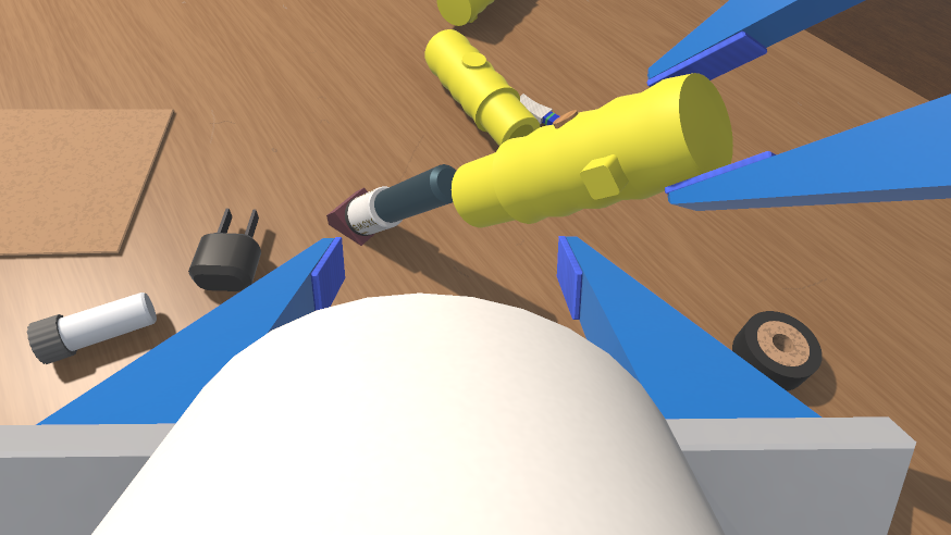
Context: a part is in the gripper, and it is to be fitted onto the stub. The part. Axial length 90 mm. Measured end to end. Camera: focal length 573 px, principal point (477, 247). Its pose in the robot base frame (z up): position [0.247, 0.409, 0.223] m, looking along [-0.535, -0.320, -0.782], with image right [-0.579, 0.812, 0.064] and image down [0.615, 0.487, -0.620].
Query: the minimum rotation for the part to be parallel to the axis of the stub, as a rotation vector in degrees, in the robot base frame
[3, 2, -2]
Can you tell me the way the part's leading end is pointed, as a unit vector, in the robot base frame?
[0.06, -0.71, -0.70]
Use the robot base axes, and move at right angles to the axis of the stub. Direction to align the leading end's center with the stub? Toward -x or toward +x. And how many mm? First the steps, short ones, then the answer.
Move toward the bottom of the picture ≈ -8.0 mm, along [0.32, 0.70, -0.64]
Move away from the viewer ≈ 0.5 mm, along [-0.95, 0.24, -0.22]
x: -8.0 × 0.32 + 0.5 × -0.95 = -3.0 mm
=> -x, 3.0 mm
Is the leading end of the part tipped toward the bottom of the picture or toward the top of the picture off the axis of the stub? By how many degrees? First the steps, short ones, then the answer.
Leading end at (476, 195)
50 mm back along its center line: (583, 163)
If it were straight, that would be at (575, 161)
The difference has a component of 4.0 px toward the bottom of the picture
At about 3.3 px/mm, that's 4.0 / 3.3 = 1.2 mm
Its rear end leans asin(1.2 / 50) = 1° that way, so its leading end points toward the top of the picture
=> Up, 1 degree
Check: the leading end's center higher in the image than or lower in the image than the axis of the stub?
Lower
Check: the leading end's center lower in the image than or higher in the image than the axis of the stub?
Lower
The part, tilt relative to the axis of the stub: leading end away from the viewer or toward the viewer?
Toward
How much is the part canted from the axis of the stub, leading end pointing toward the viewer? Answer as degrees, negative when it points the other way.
4
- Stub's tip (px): (449, 182)
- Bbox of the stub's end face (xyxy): [436, 168, 461, 197]
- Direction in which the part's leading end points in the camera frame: [-0.65, 0.13, 0.75]
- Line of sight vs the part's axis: 43 degrees
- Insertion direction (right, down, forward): [-0.60, 0.13, 0.79]
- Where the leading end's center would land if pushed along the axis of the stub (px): (455, 202)
